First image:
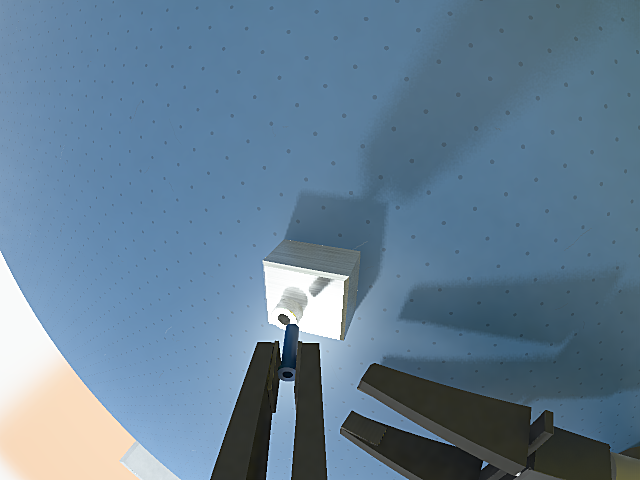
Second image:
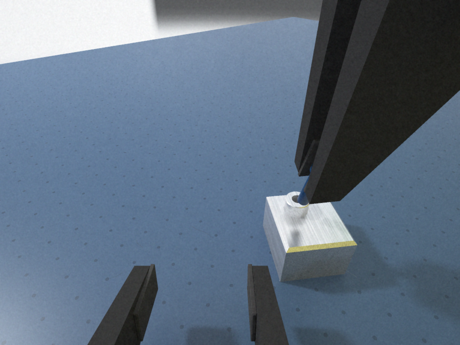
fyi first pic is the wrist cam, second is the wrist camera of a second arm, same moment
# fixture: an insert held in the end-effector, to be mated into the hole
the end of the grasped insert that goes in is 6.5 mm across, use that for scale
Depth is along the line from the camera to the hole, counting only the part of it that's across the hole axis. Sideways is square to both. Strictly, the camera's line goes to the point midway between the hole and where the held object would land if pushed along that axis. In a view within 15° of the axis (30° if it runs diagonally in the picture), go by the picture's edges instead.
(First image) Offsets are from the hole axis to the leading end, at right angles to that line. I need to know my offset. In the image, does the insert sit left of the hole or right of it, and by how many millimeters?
Right of it, 5.8 mm
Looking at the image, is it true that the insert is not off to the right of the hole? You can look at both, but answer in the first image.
No
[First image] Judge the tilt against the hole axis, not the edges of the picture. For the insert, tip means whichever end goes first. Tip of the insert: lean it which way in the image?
Right
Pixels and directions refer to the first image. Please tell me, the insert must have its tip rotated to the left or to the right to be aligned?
To the right.
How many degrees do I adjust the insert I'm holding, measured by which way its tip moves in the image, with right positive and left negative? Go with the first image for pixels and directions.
16°
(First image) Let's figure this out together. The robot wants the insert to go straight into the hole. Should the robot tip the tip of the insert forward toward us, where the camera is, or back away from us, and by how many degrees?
Forward toward us, 9 degrees.
